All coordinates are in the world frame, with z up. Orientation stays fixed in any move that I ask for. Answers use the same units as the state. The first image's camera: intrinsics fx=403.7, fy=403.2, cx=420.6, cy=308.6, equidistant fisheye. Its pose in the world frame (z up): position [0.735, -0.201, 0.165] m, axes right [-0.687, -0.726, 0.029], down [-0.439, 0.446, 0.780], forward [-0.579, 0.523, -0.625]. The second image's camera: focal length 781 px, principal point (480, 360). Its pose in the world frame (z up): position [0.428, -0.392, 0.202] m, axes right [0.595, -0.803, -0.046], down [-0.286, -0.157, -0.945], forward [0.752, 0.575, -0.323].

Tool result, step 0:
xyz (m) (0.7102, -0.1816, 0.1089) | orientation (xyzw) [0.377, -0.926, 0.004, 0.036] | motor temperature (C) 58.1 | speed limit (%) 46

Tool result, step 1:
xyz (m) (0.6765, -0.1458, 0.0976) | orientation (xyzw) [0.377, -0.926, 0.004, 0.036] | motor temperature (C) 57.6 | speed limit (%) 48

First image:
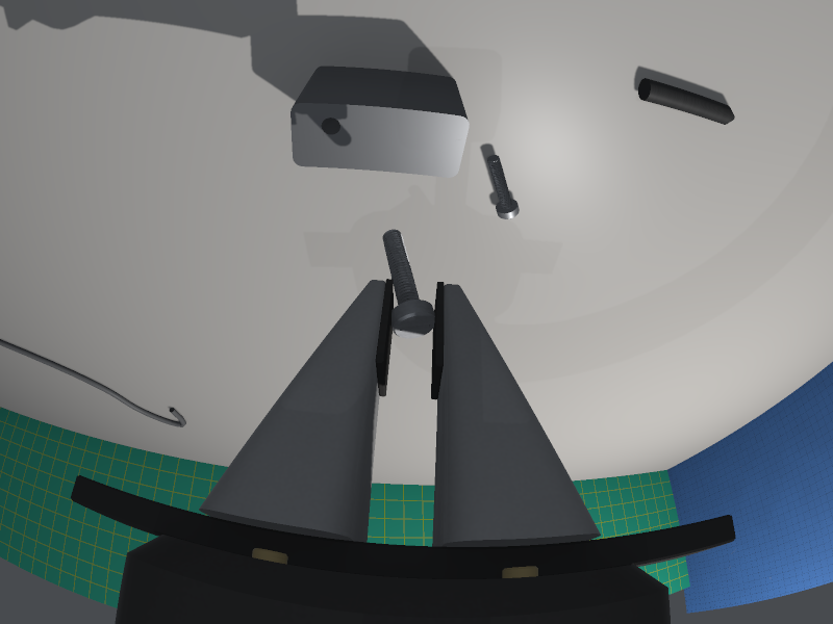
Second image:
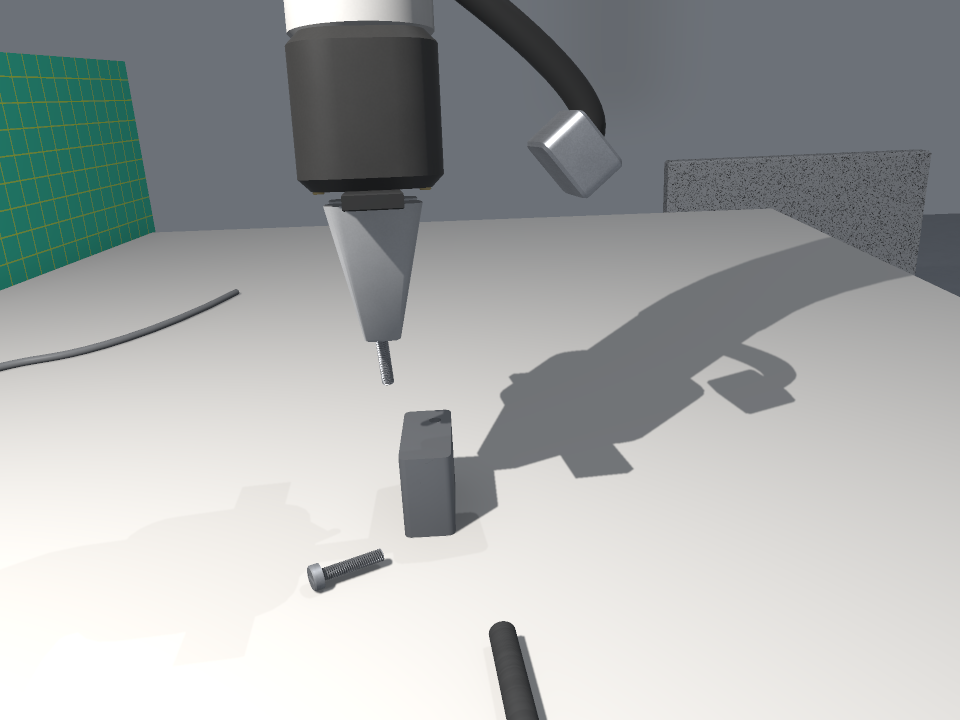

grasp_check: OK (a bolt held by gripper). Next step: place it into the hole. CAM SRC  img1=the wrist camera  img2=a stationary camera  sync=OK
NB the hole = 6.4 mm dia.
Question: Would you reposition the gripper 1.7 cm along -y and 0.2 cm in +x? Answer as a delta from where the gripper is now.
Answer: (0.0020, -0.0170, 0.0000)
